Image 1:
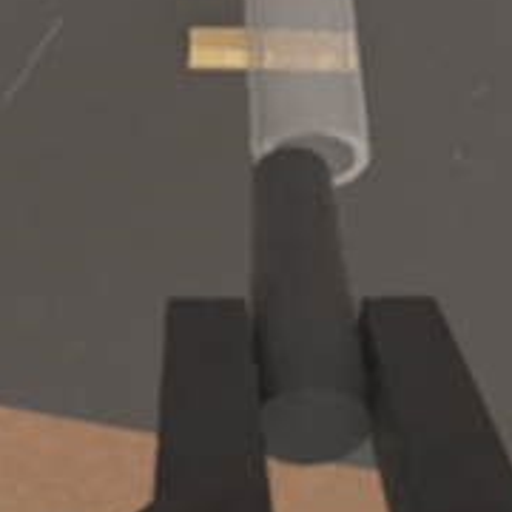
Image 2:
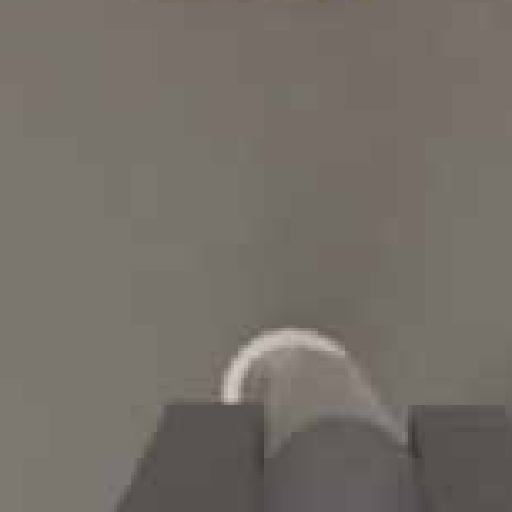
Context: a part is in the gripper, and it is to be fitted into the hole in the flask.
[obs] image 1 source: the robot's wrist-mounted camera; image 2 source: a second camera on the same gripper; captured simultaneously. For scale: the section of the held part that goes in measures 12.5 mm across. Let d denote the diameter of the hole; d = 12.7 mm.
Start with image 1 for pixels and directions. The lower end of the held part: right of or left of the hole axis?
Left
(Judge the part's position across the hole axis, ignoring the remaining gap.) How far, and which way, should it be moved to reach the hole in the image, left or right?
2.9 mm right
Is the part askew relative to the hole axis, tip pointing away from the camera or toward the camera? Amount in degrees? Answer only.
Away, 20 degrees
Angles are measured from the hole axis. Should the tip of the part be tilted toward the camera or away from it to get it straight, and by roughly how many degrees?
Toward the camera, 20°
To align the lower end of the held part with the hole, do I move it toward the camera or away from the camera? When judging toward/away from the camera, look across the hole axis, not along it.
Away
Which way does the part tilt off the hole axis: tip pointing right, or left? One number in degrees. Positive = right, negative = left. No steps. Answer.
-1
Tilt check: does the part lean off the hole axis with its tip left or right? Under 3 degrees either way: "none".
none
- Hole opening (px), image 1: [310, 159]
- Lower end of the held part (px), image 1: [291, 179]
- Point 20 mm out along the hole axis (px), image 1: [319, 291]
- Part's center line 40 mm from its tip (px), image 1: [309, 407]
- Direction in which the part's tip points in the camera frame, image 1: [0.05, -0.65, 0.76]
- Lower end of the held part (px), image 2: [319, 399]
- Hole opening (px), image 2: [292, 397]
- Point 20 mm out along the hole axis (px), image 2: [292, 364]
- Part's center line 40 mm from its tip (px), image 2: [339, 485]
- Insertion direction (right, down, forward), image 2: [-0.02, 0.31, 0.95]
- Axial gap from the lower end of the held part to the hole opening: 3.7 mm
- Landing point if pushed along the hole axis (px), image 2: [318, 404]
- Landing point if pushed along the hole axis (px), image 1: [289, 156]
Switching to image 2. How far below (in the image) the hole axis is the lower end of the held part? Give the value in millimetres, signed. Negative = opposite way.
0.8
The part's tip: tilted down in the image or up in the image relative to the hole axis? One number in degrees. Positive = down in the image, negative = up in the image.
-20
